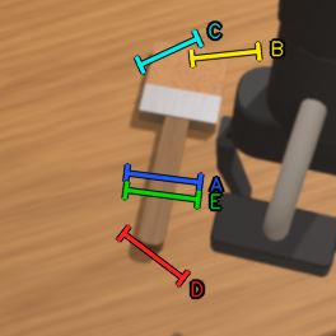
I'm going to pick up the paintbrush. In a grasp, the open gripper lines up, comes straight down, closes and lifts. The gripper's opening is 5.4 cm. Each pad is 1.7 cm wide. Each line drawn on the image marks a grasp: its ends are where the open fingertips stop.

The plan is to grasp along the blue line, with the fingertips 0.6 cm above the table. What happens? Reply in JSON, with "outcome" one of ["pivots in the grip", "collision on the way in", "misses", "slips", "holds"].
{"outcome": "holds"}
